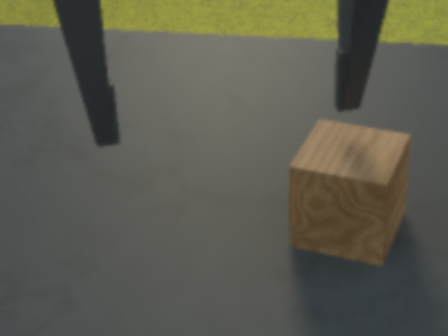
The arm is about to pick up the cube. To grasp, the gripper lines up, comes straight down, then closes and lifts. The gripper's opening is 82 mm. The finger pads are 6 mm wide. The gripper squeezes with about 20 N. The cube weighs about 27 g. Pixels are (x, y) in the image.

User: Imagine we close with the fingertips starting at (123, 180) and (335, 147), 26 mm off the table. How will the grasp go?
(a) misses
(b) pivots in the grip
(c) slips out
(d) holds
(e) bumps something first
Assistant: e
